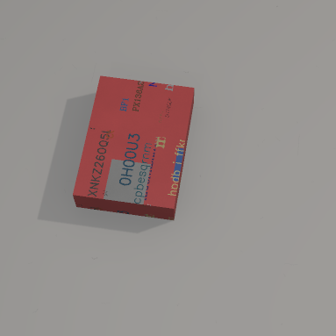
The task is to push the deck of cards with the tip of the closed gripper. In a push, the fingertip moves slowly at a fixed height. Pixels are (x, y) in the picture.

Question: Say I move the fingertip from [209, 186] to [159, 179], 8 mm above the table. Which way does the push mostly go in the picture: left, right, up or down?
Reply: left

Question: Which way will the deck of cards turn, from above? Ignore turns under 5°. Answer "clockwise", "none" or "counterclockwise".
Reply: clockwise
